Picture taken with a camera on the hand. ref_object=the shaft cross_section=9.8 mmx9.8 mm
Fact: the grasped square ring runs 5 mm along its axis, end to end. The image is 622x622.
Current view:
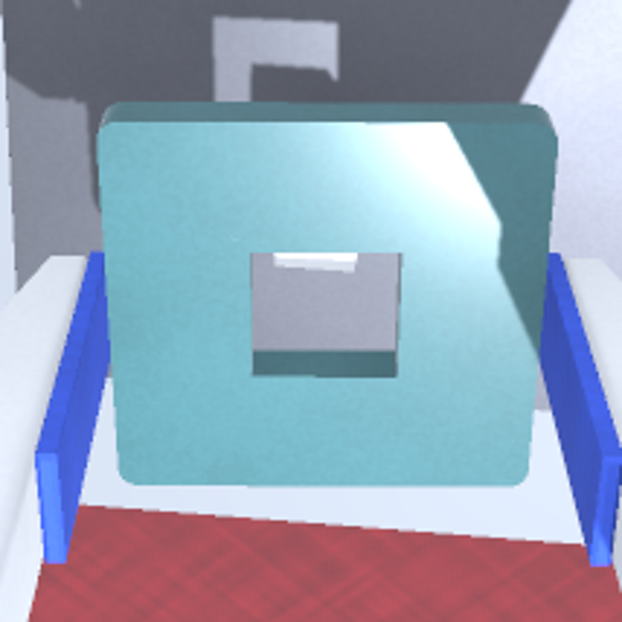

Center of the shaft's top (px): (316, 235)
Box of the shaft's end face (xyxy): [274, 197, 360, 271]
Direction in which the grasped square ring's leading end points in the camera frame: [0.00, -0.41, 0.91]
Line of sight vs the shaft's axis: 33.3°
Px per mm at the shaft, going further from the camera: 7.0
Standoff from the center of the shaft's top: 10.2 mm
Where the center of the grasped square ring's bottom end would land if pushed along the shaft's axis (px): (328, 241)

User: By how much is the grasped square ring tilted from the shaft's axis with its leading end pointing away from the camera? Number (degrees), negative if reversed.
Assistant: +1.7

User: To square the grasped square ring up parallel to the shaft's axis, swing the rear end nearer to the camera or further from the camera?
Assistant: Further

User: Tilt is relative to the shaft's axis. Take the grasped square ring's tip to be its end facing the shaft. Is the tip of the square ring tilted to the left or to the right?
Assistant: The tip is tilted to the left.

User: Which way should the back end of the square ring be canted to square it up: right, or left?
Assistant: It should be canted left.

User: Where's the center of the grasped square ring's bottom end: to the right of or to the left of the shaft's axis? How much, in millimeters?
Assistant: Right, 1.5 mm

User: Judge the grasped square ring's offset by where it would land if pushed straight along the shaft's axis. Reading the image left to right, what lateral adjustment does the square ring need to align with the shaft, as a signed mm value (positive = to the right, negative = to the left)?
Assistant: -1.5 mm

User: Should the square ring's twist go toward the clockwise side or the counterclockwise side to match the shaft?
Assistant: clockwise

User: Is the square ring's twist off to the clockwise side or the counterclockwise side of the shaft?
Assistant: counterclockwise
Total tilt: 3.4°
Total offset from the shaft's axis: 1.7 mm
